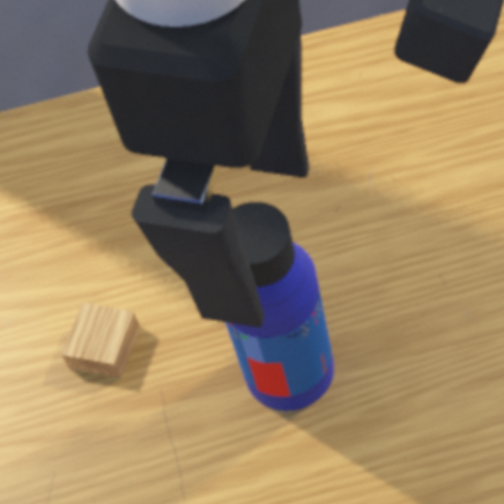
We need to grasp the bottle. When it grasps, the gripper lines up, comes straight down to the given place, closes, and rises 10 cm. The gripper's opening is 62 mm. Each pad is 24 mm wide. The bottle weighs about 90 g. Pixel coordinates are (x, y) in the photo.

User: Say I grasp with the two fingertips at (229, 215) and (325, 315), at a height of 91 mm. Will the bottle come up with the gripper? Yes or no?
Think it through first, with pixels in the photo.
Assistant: Way in: clear.
The fingers overlap it by 23 mm from their tips.
Width at the pads: 30 mm
Once gripped, the pads press on it about 15° from head-on.
Weight: about 90 g
Center of mass: (274, 315), 4 mm horizontally from the middle of where it's gripped
The pads can hold that.
Answer: Yes
